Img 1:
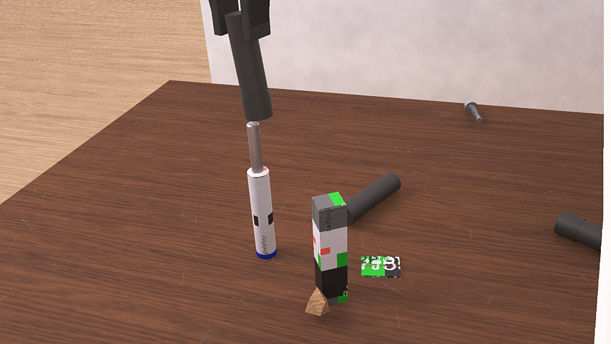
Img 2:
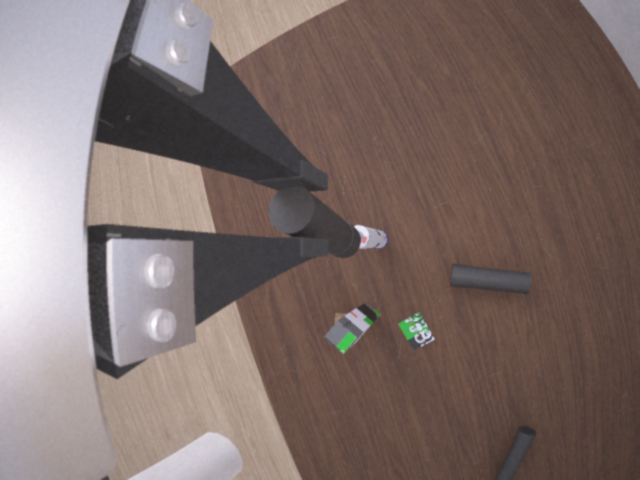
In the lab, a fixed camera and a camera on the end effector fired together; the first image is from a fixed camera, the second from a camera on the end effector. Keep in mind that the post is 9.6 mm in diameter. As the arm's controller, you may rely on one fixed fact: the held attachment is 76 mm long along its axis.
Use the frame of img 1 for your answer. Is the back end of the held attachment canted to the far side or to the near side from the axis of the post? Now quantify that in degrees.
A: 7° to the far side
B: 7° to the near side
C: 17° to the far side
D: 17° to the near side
A
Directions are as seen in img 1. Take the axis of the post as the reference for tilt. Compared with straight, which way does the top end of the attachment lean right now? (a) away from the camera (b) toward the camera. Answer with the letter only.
a
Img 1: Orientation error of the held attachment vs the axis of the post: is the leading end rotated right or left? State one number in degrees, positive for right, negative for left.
6
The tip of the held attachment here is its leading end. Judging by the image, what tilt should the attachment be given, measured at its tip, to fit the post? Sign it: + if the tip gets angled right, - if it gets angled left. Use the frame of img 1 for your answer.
-6°
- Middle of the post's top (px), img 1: (252, 123)
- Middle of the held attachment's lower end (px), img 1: (259, 116)
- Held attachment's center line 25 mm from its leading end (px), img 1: (253, 84)
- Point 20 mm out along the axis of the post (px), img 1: (250, 98)
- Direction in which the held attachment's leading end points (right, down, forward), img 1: [0.16, 0.89, 0.42]
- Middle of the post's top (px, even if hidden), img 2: (340, 234)
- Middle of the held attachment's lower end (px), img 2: (344, 241)
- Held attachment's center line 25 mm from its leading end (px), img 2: (331, 233)
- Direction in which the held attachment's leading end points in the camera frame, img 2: [0.35, 0.17, 0.92]
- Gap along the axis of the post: 0.54 cm
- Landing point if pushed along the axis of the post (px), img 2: (346, 241)
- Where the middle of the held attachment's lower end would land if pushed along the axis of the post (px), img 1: (260, 122)
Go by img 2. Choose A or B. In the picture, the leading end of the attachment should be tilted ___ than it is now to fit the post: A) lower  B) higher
B
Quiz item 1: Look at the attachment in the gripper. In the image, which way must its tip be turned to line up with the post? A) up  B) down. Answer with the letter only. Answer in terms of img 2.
A
